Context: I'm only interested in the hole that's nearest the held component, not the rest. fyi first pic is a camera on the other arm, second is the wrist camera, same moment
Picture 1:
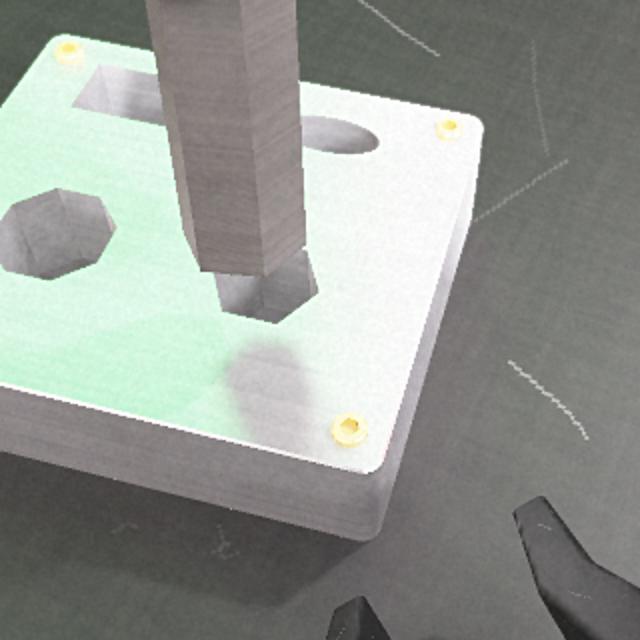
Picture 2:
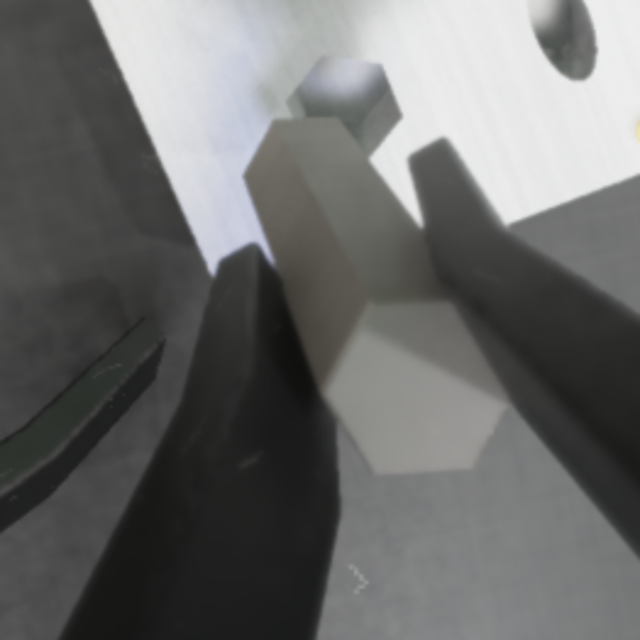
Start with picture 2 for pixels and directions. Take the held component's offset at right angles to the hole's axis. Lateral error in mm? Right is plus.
-6.0 mm
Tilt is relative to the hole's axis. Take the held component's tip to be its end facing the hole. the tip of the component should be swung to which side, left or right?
right
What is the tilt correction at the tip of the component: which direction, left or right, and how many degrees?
Right, 8°
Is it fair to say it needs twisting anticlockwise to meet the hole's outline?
No
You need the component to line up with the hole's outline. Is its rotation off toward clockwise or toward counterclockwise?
It's off toward counterclockwise.
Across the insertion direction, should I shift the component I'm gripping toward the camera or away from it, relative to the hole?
I should shift it toward the camera.
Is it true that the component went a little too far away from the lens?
Yes
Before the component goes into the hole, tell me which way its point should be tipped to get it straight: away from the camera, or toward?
Toward
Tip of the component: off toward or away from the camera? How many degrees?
Away, 5°
